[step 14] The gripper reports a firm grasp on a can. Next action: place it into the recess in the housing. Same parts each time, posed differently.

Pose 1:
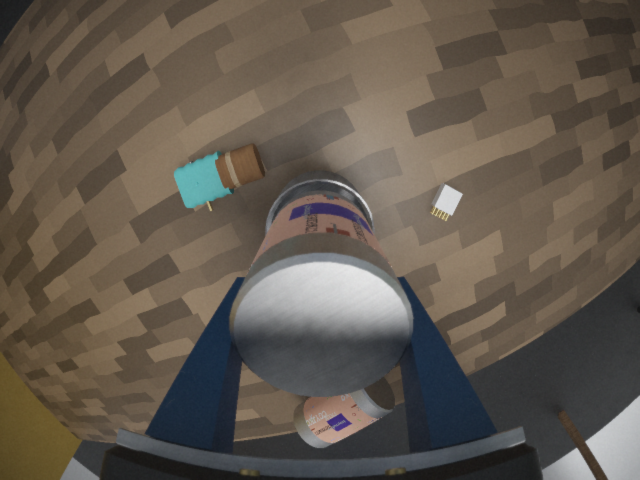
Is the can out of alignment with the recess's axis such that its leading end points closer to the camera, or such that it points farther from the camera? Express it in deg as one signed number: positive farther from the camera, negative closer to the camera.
0
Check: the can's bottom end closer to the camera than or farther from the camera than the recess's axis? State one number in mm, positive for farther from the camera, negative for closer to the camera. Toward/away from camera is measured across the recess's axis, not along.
0.0

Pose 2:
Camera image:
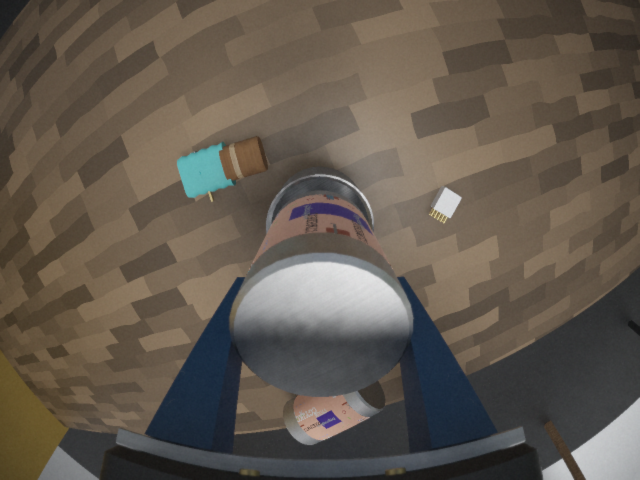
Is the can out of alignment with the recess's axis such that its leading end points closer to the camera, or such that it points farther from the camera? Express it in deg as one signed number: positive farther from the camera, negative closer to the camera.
0
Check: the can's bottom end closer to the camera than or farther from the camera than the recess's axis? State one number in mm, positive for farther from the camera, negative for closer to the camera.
2.7

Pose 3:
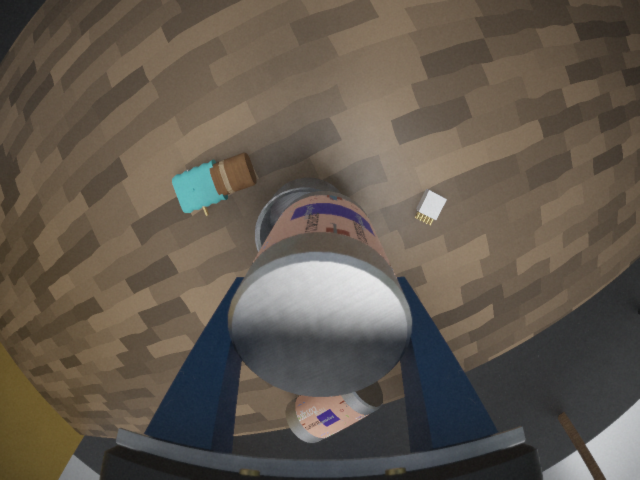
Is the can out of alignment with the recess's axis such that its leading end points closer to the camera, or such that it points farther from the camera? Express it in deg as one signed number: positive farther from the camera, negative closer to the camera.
0
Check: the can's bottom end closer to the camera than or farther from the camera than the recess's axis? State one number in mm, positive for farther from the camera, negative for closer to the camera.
-7.8

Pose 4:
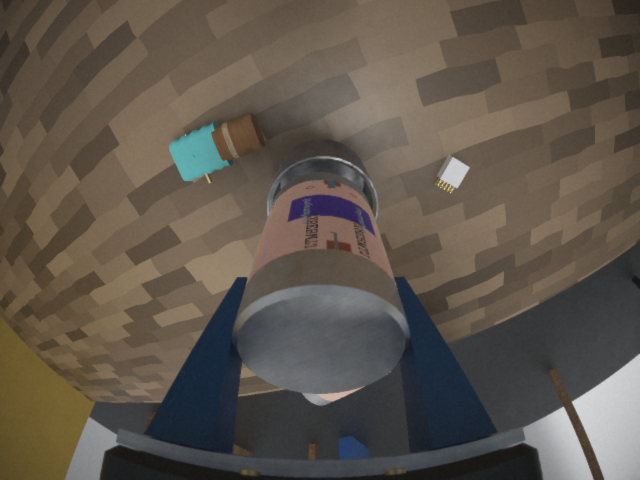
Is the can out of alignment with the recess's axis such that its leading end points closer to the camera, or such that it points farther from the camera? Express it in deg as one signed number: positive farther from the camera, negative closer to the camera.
0
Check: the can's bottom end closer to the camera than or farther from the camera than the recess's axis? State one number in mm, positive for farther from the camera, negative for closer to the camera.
0.6

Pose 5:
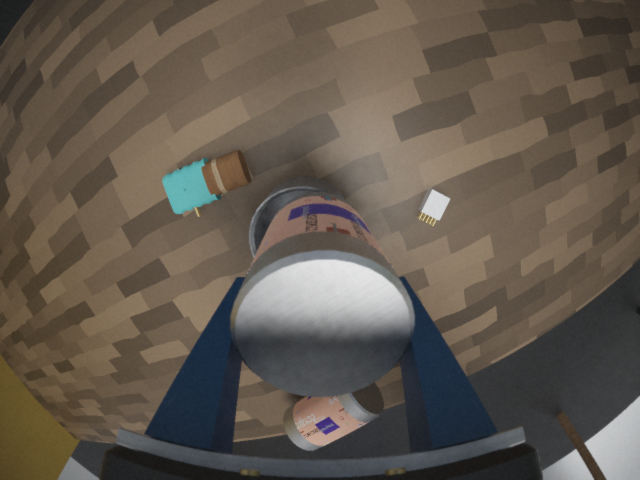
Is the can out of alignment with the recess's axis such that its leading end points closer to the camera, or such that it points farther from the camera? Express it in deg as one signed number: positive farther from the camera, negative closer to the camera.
1
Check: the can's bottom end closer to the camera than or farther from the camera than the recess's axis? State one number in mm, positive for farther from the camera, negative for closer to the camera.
-4.2

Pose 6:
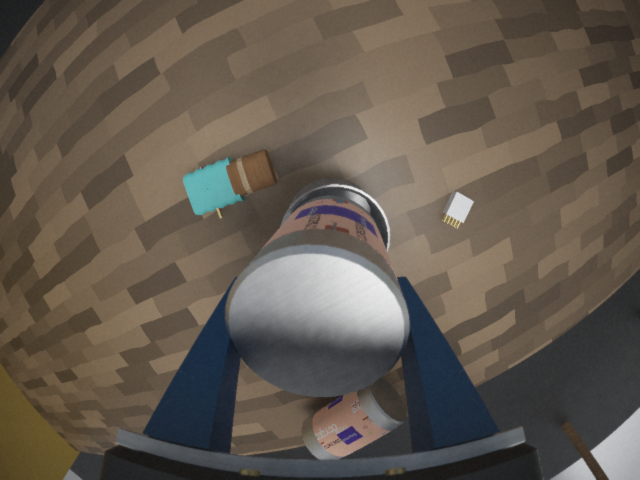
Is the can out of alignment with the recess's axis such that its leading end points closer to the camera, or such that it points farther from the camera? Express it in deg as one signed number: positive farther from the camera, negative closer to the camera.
1
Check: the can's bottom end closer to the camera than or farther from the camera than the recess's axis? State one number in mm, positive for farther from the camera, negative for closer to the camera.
0.3
